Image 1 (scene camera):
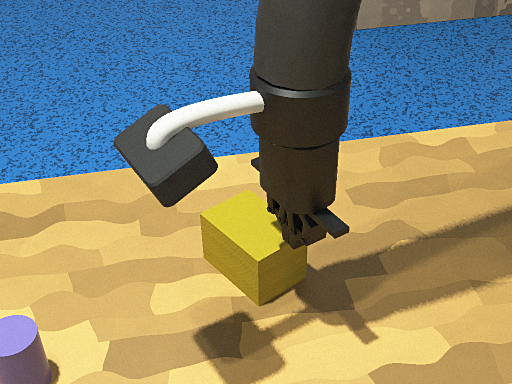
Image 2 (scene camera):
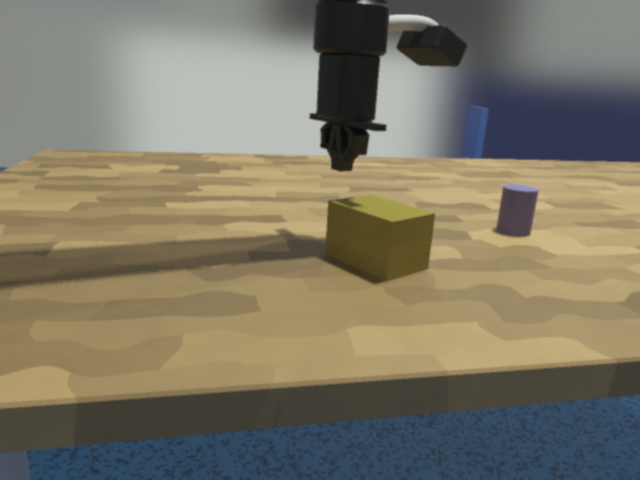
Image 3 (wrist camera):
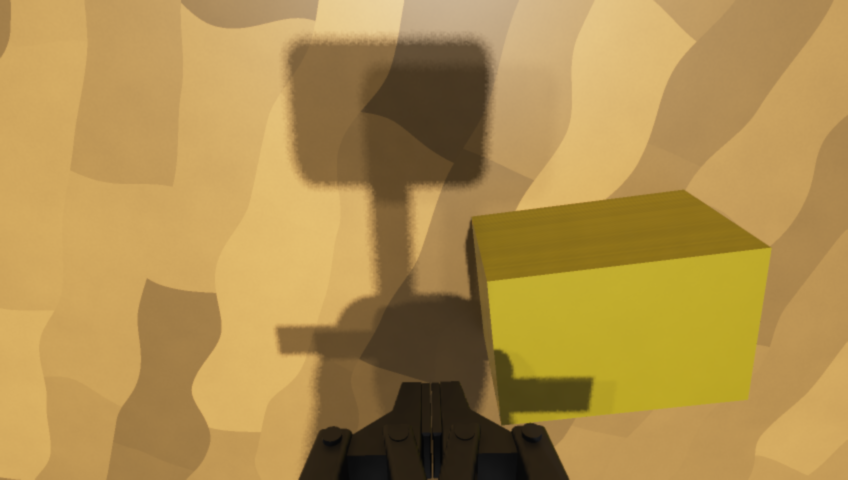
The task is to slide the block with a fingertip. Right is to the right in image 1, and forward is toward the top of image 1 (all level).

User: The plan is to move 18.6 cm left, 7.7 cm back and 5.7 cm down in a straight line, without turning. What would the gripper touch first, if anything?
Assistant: The cylinder
